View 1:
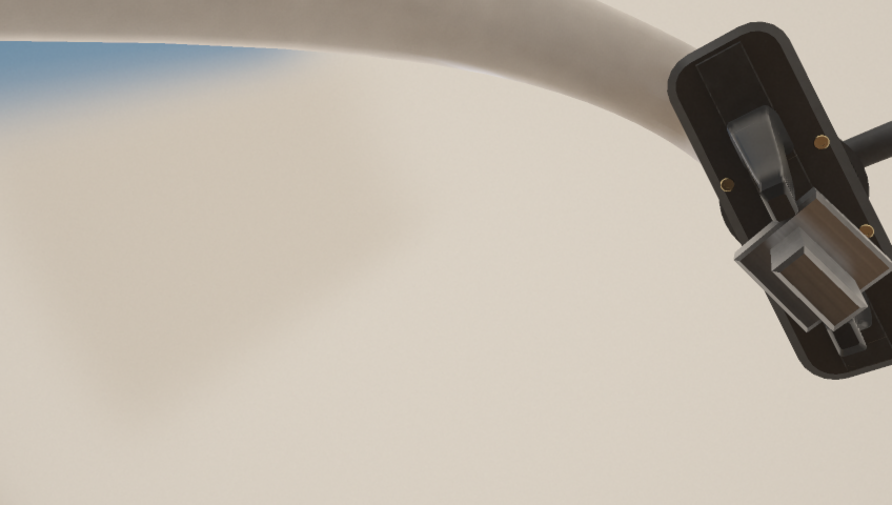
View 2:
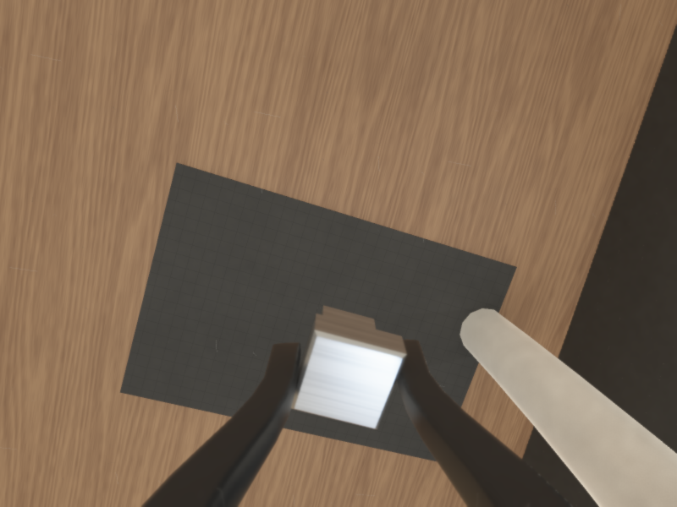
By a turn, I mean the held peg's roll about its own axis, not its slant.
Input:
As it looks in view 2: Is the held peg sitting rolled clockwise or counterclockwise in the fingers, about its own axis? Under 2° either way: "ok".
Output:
clockwise
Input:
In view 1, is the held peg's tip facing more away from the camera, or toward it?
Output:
toward
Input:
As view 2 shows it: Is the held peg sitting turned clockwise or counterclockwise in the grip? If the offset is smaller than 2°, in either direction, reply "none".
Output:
clockwise
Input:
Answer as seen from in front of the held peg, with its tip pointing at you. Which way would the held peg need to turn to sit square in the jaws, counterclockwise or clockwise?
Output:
clockwise
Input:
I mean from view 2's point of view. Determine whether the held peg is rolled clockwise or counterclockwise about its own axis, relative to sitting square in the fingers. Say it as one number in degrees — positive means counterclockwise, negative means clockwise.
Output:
-18.3
